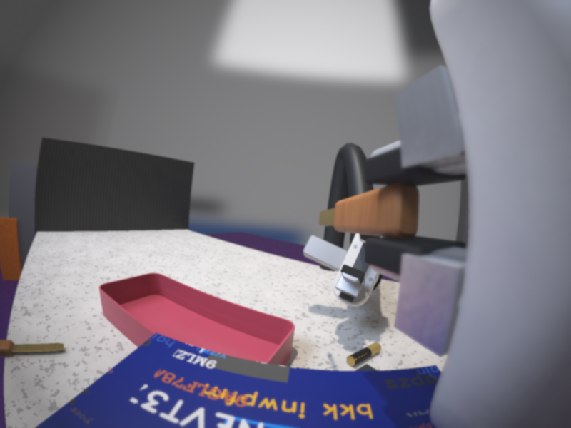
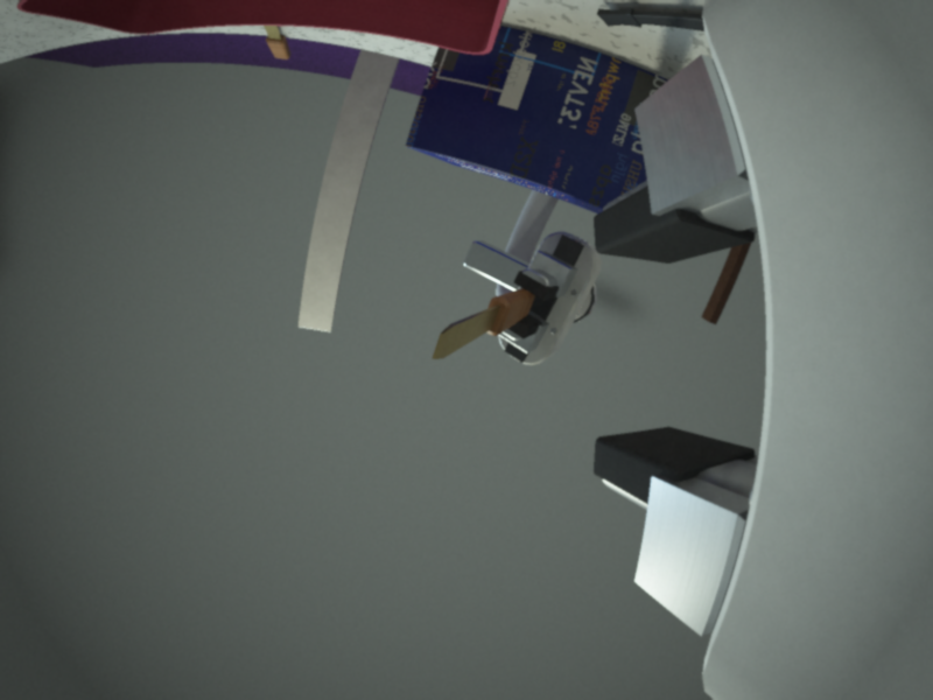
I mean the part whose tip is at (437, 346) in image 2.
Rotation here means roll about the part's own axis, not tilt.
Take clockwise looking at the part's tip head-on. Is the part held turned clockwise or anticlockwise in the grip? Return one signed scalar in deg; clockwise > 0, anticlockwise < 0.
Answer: -6

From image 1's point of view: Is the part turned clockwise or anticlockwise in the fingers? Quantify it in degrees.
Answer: clockwise, 6°
